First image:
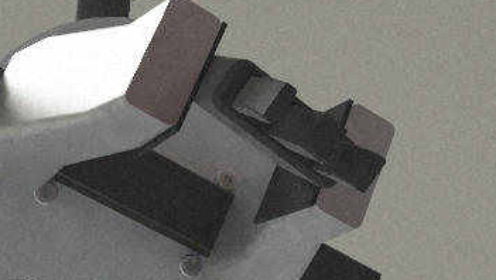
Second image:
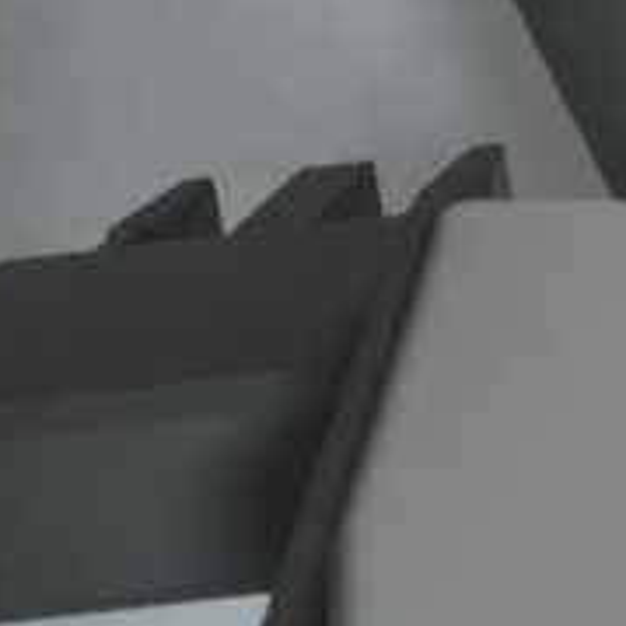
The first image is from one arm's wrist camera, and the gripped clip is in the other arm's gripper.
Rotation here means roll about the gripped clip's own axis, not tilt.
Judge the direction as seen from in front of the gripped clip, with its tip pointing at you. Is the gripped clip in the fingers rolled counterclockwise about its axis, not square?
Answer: no
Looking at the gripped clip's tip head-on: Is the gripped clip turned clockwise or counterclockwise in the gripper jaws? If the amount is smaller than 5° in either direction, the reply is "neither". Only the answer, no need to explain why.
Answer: clockwise
